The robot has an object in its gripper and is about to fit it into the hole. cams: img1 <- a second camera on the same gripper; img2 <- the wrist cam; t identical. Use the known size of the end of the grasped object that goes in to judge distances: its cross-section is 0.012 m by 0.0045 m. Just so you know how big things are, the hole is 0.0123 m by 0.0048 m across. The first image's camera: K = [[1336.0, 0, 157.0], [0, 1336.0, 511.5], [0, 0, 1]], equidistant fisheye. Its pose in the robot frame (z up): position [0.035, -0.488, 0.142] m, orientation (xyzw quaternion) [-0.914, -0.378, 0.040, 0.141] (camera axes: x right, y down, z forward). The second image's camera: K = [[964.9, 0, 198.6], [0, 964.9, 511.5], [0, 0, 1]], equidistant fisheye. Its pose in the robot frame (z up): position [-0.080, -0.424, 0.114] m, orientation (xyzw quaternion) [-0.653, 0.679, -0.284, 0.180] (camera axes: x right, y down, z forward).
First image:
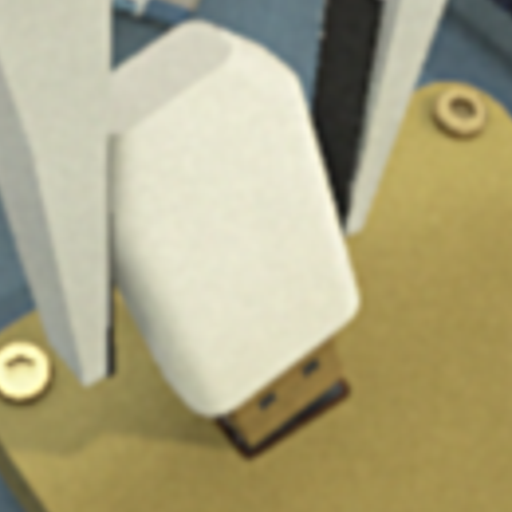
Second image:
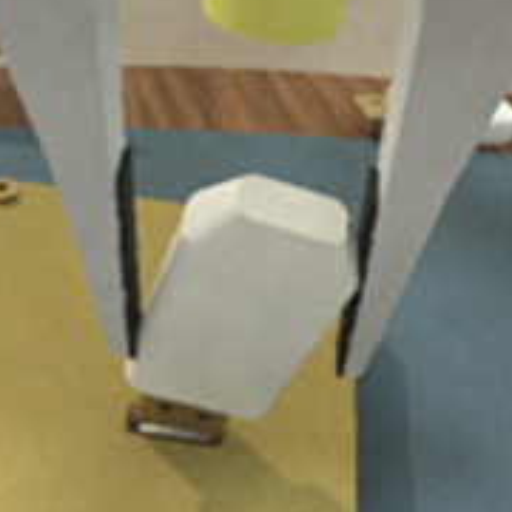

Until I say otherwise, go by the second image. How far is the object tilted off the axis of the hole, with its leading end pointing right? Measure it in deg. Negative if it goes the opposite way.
-10

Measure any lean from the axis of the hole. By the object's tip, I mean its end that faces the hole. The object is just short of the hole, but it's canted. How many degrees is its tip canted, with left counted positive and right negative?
+10°

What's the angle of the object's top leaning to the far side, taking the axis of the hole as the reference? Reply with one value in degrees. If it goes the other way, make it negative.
-17

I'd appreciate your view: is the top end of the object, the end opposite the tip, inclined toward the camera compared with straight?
Yes
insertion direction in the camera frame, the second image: [-0.13, 0.62, 0.77]
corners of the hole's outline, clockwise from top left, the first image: [220, 416], [317, 355], [345, 391], [248, 454]
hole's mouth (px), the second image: [175, 423]
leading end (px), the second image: [176, 415]
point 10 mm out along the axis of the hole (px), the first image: [296, 365]
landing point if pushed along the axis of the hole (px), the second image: [175, 423]

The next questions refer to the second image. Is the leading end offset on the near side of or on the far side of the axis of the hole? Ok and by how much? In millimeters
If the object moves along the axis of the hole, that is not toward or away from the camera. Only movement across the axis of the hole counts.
0.0 mm
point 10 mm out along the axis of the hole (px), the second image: [183, 372]

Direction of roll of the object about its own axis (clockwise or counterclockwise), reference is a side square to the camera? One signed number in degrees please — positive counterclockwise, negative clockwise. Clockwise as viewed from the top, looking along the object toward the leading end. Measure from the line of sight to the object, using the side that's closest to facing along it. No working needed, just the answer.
17
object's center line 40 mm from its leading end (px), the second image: [268, 251]
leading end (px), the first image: [285, 397]
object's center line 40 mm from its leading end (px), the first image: [183, 142]
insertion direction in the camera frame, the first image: [-0.03, 0.29, 0.96]
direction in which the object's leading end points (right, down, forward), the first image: [0.27, 0.41, 0.87]
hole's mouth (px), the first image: [283, 403]
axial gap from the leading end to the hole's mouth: 1.7 mm
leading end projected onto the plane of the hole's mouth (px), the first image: [283, 403]

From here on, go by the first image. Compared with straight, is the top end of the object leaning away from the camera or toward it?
Away

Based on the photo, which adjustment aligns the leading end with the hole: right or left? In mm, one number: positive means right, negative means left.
-0.1
